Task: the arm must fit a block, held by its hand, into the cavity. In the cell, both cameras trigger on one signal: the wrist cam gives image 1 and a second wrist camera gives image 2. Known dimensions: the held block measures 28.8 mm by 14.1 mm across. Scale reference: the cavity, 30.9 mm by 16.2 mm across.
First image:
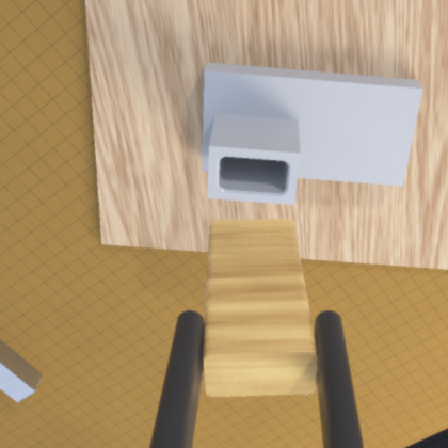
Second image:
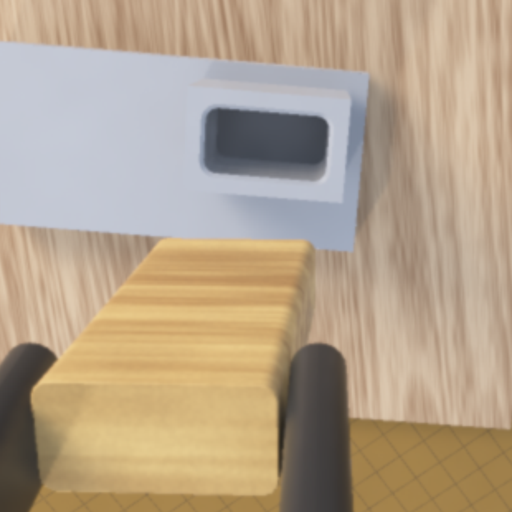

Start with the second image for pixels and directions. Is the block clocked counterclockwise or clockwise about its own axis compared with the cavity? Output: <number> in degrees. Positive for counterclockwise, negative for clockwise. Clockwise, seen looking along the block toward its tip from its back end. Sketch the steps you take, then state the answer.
Across its tip, its midline runs from (157, 275) to (315, 277)
Matched to the cavity, that would run from (157, 269) to (315, 284)
So it's rolled about 5° counterclockwise
Final answer: 5
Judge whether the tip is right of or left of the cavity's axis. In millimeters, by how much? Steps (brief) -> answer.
Tip at (236, 276), cavity at (266, 145)
Gap along the axis ≈ 80.3 mm
Pushed straight in, it lands at (259, 206)
Its miss has a component of 8.0 px left
Scale that way ≈ 3.99 px/mm
Offset = 8.0 / 3.99 = 2.0 mm
Final answer: 2.0 mm left
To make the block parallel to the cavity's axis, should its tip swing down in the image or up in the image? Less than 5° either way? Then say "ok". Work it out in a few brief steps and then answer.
Tip at (236, 276)
50 mm back along its center line: (190, 371)
If it were straight, that would be at (210, 358)
The difference has a component of 13.2 px down in the image
At about 6.95 px/mm, that's 13.2 / 6.95 = 1.9 mm
Its back end leans asin(1.9 / 50) = 2° that way, so its tip points up in the image
Final answer: ok
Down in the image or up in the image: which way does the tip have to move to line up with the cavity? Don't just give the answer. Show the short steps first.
Tip at (236, 276), cavity at (266, 145)
Gap along the axis ≈ 80.3 mm
Pushed straight in, it lands at (259, 206)
Its miss has a component of 60.7 px down in the image
Scale that way ≈ 4.01 px/mm
Offset = 60.7 / 4.01 = 15.1 mm
Final answer: up
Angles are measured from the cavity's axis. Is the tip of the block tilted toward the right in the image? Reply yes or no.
yes
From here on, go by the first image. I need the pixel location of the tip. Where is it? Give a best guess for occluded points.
(252, 237)
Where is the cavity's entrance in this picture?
(252, 176)
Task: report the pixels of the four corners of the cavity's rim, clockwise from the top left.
(219, 156), (288, 162), (285, 195), (217, 189)
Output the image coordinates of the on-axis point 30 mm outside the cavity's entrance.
(251, 207)
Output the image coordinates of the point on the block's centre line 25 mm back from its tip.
(254, 275)
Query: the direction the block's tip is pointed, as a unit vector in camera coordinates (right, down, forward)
[-0.05, -0.54, 0.84]
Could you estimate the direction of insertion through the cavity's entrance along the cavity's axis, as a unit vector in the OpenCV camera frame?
[0.01, -0.58, 0.82]
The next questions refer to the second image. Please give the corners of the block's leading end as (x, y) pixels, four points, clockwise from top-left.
(155, 237), (315, 239), (315, 315), (159, 312)
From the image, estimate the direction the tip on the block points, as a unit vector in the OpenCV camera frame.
[0.04, -0.33, 0.94]
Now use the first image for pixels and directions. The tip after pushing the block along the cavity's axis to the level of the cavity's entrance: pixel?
(257, 144)
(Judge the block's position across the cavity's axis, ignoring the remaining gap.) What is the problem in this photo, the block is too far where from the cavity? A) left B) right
B
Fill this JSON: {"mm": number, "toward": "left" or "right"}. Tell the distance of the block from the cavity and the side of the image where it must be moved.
{"mm": 1.0, "toward": "left"}
